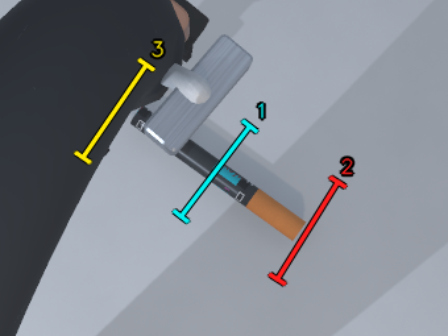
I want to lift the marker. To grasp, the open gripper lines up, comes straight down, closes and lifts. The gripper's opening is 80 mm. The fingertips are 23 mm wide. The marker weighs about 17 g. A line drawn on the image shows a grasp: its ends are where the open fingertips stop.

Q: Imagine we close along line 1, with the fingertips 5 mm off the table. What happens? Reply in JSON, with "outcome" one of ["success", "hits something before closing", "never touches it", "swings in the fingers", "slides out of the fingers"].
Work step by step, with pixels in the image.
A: Open fingertips: [181, 216] and [249, 126]
Way in: clear.
The fingers overlap it by 11 mm from their tips.
Width at the pads: 15 mm
Once gripped, the pads press on it head-on.
Weight: about 17 g
Center of mass: [217, 173], 2 mm horizontally from the middle of where it's gripped
The pads can hold that.
Answer: {"outcome": "success"}
